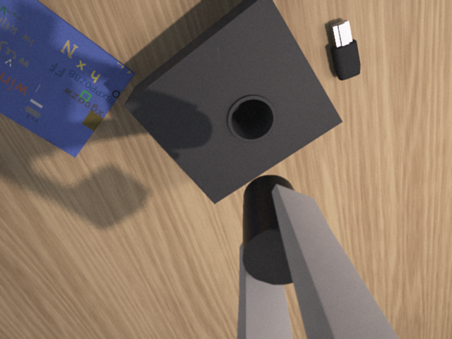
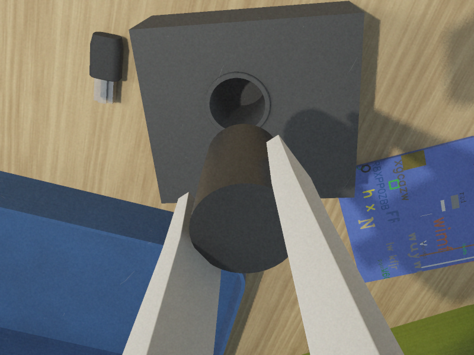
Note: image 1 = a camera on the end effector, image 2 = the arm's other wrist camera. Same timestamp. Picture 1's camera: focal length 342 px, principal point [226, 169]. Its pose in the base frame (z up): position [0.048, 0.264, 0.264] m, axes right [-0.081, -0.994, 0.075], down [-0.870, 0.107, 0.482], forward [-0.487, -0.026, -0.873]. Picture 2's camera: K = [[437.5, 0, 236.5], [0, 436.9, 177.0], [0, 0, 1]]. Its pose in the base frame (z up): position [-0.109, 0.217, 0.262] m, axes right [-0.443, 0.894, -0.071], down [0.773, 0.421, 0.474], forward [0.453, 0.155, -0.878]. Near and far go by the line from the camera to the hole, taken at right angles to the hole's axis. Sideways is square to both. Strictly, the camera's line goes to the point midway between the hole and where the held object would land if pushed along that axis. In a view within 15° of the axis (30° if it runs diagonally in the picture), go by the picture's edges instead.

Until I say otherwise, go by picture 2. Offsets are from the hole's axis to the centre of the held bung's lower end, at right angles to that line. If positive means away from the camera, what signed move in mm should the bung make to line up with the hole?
+9.0 mm
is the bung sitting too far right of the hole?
yes
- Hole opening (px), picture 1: [252, 119]
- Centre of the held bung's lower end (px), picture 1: [268, 196]
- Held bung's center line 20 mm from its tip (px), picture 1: [273, 222]
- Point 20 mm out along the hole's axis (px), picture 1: [256, 131]
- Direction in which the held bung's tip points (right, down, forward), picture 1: [0.00, -0.49, 0.87]
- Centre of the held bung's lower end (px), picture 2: [243, 157]
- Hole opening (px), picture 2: [237, 105]
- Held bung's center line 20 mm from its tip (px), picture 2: [244, 187]
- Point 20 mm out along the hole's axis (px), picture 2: [234, 119]
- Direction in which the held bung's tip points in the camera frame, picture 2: [0.00, -0.50, 0.86]
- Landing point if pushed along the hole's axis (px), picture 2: [252, 90]
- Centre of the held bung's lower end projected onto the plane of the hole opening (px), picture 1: [248, 134]
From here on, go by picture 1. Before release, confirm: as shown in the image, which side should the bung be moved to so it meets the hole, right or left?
Right
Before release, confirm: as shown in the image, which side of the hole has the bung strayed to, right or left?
Left
